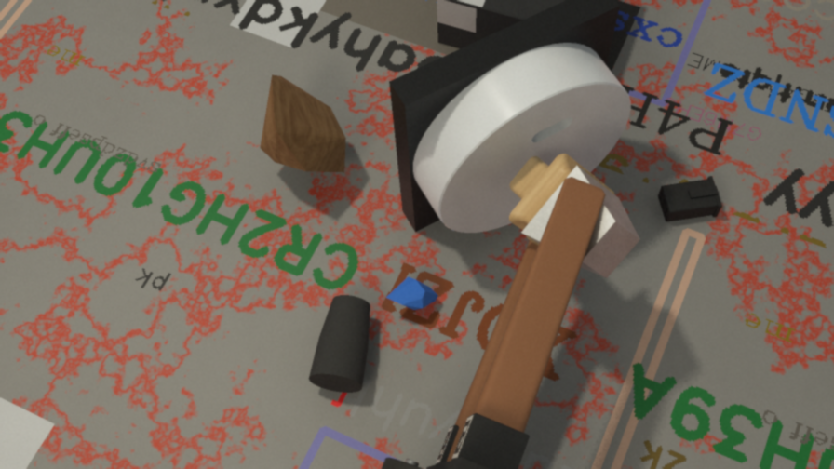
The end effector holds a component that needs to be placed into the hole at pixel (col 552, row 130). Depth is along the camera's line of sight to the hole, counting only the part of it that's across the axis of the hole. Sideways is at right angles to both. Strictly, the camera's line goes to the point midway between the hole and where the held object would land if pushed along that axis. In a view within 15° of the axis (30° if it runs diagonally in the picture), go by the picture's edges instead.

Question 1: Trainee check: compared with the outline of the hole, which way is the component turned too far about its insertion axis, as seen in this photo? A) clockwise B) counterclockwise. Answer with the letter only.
B
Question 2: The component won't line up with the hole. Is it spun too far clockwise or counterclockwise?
It's spun 31.5° too far counterclockwise.
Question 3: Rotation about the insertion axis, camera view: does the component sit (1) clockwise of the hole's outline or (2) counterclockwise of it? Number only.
2
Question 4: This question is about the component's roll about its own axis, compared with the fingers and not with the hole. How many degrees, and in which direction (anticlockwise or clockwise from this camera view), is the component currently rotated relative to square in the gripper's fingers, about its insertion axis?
29.7°, anticlockwise
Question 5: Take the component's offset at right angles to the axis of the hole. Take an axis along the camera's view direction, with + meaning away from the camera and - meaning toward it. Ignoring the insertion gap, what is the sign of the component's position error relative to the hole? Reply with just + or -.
+
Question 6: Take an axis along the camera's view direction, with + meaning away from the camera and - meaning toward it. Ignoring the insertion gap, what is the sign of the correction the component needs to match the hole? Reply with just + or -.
-
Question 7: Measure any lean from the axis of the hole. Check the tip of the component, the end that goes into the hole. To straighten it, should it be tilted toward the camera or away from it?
Toward the camera
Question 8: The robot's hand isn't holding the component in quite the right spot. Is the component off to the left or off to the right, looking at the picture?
It's off to the left.
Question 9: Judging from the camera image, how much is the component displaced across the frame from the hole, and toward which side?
20.2 mm toward the left
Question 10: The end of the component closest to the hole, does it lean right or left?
It leans left.
